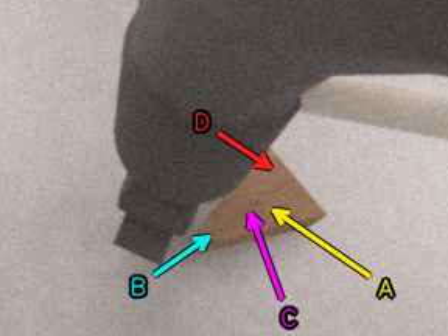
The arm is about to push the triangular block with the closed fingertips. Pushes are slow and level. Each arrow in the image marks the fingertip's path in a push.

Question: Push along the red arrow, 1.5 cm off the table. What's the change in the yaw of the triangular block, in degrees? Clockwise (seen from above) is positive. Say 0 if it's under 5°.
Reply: 36
